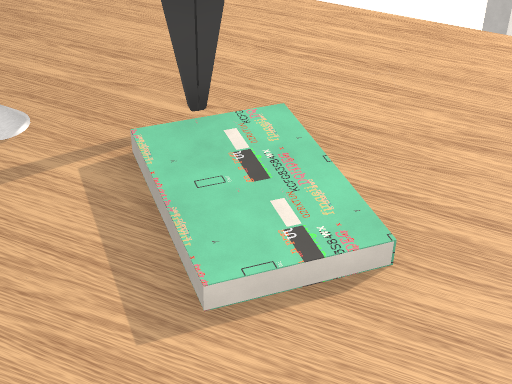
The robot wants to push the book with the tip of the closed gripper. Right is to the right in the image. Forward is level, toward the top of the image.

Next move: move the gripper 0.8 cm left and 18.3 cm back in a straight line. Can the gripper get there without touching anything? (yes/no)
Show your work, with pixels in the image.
Path of the gripper's tip: [197, 108] to [170, 230]
Height above the table: 1.4 cm to 1.4 cm
After 3.0 cm, a finger hits the book at [195, 118].
Answer: no
